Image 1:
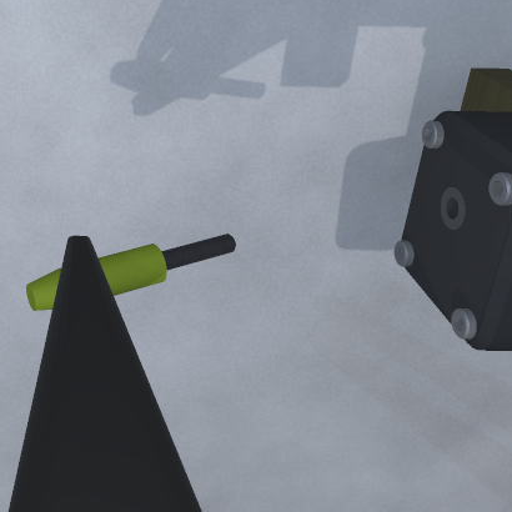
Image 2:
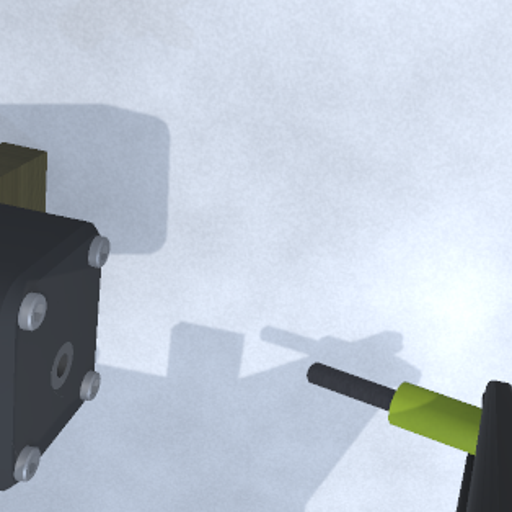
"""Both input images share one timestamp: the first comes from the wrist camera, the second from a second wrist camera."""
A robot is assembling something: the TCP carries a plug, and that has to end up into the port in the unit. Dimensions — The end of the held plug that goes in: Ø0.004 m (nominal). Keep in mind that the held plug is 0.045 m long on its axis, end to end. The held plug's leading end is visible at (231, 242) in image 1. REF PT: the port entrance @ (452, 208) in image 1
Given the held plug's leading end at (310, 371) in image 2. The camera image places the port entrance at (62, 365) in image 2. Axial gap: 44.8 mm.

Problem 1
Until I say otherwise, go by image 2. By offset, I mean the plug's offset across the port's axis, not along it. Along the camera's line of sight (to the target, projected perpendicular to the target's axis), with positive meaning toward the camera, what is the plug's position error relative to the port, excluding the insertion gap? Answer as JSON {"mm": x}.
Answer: {"mm": 4.8}

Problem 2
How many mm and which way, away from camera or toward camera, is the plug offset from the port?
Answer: 4.8 mm toward the camera.

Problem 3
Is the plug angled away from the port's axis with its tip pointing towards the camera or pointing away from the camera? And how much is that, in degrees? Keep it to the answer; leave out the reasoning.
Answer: Away, 20 degrees

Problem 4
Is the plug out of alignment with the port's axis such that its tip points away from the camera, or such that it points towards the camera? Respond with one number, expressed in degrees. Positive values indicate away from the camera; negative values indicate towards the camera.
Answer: +20

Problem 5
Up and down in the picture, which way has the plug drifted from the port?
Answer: Up

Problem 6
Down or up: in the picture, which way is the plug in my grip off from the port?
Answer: up
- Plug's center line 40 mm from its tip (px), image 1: (56, 290)
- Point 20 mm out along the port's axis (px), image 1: (356, 206)
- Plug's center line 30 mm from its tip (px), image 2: (460, 425)
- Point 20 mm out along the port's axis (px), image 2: (171, 386)
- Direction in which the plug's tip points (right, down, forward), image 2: [-0.92, -0.27, 0.29]
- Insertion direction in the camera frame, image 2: [-0.97, -0.21, -0.08]
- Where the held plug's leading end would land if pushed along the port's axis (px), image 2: (64, 322)
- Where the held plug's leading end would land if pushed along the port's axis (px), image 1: (442, 245)
